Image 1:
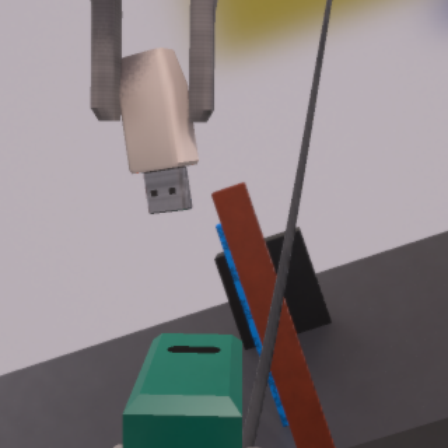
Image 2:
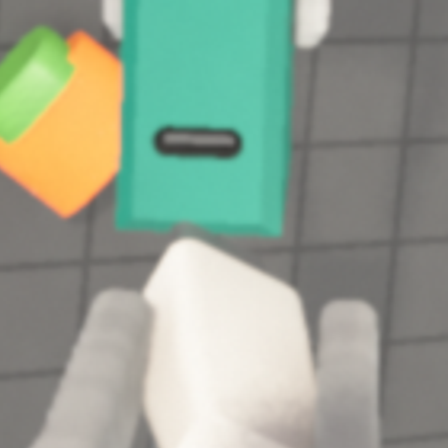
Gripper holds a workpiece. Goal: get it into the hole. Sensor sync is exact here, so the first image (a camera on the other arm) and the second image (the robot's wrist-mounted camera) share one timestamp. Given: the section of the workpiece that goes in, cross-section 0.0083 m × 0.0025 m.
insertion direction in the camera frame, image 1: [-0.02, 1.00, 0.04]
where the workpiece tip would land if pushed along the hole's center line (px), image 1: (168, 348)
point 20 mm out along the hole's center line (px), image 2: (168, 232)
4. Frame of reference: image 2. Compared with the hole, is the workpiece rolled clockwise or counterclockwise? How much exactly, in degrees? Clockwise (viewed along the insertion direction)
29° clockwise
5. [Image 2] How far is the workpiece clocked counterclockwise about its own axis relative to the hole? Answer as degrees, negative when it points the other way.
-29
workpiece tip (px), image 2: (216, 250)
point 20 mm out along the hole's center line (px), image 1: (195, 229)
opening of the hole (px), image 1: (194, 349)
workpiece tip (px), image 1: (170, 211)
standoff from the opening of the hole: 22.8 mm
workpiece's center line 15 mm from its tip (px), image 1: (157, 121)
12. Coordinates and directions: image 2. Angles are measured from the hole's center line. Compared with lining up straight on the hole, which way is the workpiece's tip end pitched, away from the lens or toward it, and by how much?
Toward the lens, 2°
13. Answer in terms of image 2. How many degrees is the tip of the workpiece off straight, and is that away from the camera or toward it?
2°, toward the camera
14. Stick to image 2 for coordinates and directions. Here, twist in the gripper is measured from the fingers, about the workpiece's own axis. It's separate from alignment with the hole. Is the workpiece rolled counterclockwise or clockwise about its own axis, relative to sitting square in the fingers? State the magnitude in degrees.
29° clockwise
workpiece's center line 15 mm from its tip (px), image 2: (229, 362)
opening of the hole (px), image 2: (197, 142)
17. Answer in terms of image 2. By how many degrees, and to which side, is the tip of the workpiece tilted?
10° to the left
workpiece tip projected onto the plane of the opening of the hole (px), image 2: (241, 144)
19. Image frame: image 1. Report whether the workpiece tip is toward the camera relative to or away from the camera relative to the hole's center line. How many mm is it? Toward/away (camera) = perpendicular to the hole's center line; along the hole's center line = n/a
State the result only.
0.4 mm away
